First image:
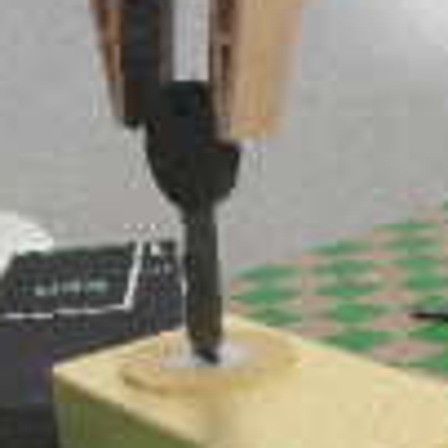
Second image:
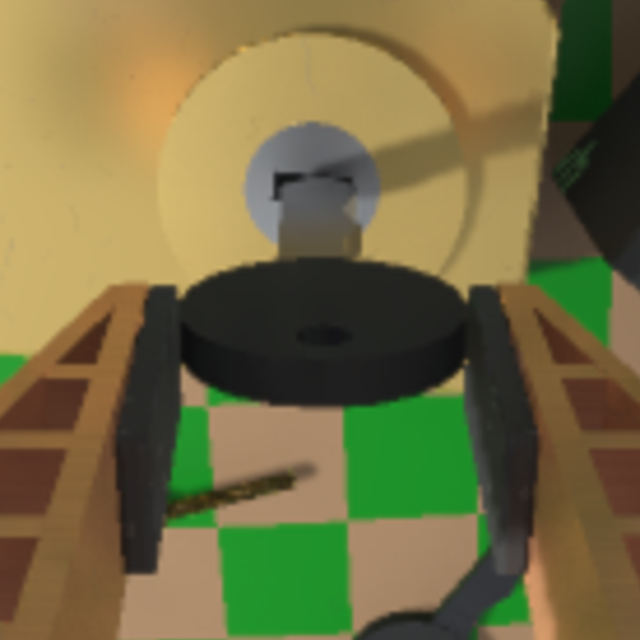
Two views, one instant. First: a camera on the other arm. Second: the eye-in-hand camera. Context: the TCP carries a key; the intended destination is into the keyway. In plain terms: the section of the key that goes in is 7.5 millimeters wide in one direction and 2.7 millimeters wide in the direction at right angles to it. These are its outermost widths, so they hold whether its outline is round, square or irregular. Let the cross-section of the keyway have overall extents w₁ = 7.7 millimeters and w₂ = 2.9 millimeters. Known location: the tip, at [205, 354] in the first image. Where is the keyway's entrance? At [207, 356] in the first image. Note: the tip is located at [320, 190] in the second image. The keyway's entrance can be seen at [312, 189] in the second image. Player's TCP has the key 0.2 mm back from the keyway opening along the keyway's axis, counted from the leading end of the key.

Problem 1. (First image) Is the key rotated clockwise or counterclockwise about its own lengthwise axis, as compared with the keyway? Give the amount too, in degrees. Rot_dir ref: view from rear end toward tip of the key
5 deg counterclockwise
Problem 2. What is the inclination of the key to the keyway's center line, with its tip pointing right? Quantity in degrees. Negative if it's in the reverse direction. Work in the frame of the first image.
-1
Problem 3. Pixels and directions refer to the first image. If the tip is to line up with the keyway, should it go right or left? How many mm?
0.4 mm right
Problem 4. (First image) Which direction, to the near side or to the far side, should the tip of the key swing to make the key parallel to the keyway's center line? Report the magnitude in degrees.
1 deg to the far side
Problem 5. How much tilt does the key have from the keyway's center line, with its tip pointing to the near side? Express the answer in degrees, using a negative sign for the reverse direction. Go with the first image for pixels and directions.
1
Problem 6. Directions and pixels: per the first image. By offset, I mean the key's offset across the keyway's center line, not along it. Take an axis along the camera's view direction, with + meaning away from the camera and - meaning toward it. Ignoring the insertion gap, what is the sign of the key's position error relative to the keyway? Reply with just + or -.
+
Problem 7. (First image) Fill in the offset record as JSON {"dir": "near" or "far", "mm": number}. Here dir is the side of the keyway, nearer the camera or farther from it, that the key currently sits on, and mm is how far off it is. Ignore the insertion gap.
{"dir": "far", "mm": 0.7}
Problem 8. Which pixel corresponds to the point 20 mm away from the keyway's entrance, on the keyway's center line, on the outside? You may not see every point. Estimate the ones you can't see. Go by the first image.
[197, 244]
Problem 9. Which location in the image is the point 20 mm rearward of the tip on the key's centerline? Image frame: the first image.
[197, 242]
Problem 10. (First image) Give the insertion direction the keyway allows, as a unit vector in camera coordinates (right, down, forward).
[0.07, 0.96, 0.26]
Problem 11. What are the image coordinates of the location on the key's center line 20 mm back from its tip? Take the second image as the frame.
[321, 255]
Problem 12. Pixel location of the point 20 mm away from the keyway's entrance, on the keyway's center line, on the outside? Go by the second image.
[312, 247]
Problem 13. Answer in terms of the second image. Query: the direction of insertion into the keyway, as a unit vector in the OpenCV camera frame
[0.00, -0.35, 0.94]
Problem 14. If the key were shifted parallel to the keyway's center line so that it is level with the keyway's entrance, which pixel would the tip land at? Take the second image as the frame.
[320, 190]
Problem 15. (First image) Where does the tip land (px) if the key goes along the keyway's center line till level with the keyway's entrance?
[205, 355]
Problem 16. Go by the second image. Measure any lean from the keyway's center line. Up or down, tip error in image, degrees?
Up 2°
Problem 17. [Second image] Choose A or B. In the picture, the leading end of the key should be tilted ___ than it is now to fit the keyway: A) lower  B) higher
A
